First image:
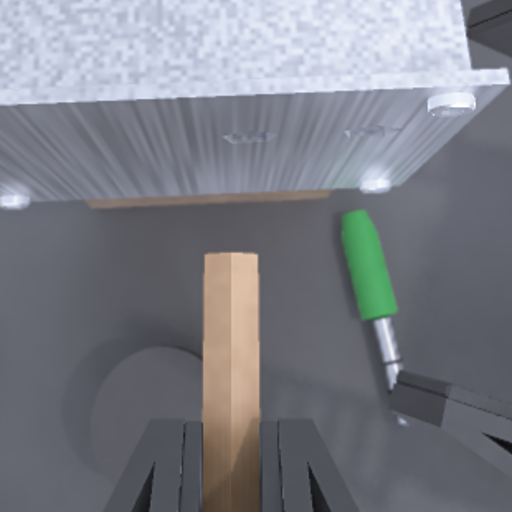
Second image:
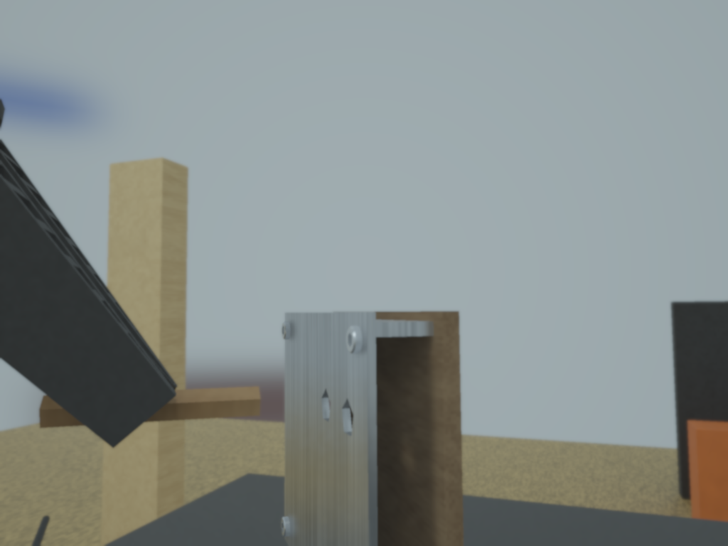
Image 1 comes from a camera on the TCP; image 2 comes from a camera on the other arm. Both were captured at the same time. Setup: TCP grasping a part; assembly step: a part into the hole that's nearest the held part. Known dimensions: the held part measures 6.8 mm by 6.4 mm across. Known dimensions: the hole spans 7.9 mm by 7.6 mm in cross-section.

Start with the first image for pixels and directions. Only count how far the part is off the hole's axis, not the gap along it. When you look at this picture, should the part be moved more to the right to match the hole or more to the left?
right
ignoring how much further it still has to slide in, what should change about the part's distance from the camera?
make it farther
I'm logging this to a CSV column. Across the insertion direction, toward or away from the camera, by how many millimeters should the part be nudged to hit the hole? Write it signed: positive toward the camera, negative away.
-1.5
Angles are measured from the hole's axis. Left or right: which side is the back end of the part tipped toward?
Left
